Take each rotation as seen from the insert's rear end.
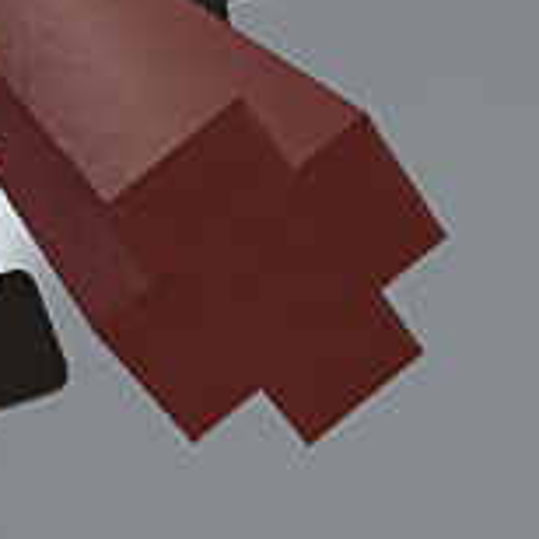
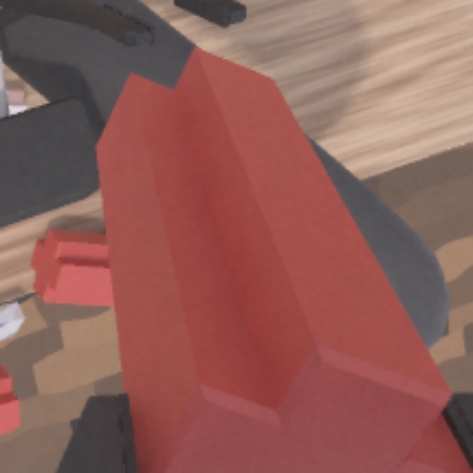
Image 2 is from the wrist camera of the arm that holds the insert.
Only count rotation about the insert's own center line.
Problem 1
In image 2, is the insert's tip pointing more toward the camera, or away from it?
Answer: Away
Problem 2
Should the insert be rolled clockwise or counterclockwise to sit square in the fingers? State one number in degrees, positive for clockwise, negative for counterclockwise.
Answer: -23
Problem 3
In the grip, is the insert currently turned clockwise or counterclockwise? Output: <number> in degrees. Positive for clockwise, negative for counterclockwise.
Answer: 23
